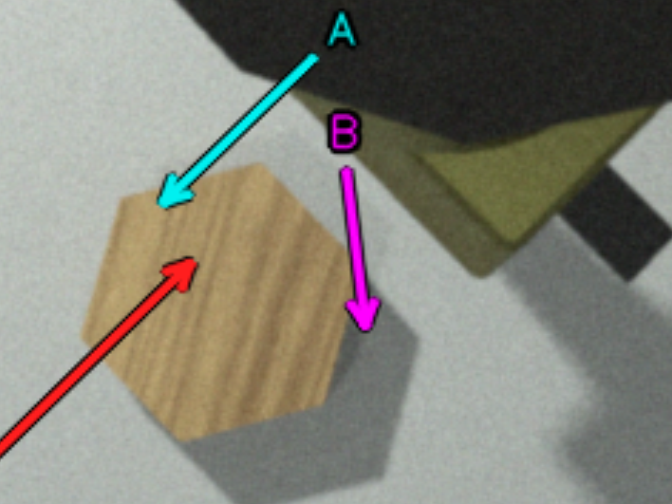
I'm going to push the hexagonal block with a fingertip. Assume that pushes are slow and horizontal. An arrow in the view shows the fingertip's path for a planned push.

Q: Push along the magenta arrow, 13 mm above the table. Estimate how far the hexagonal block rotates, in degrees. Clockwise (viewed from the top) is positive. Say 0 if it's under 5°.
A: 24
